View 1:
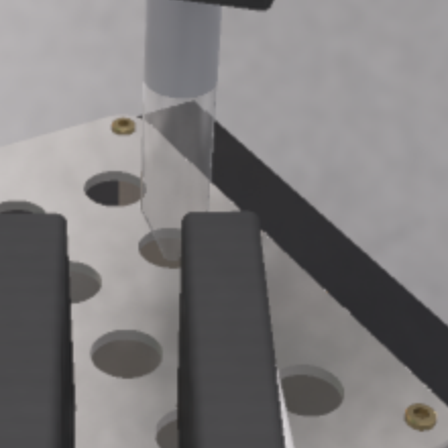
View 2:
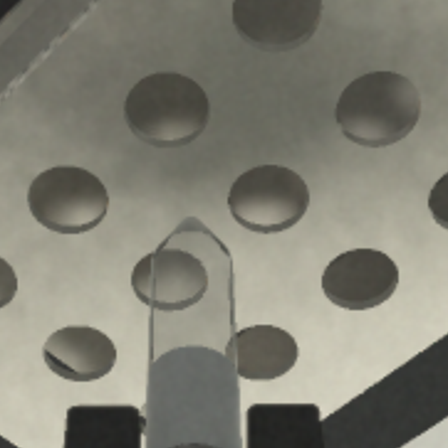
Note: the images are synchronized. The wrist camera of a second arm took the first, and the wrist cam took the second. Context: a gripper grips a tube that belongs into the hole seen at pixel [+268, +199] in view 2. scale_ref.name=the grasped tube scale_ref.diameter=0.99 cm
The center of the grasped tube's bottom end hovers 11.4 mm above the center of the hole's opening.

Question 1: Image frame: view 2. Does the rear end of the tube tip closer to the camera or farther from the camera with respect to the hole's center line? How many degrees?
0 degrees
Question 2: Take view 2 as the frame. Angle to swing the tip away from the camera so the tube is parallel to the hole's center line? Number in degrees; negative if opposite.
0
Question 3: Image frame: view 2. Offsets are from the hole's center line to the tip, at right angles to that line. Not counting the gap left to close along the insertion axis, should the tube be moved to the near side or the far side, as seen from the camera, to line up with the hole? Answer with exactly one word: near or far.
far
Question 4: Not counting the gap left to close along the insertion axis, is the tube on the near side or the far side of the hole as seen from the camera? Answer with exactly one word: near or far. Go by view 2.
near
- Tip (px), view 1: (171, 255)
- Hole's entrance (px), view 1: (126, 353)
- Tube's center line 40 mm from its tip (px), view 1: (183, 13)
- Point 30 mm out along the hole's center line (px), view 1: (130, 186)
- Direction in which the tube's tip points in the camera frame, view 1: [-0.02, 0.81, 0.59]
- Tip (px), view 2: (191, 224)
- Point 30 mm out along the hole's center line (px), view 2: (281, 341)
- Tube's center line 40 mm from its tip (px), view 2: (193, 444)
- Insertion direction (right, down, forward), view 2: [0.00, -0.67, 0.74]
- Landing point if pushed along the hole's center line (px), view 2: (190, 175)
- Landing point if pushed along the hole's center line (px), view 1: (169, 314)
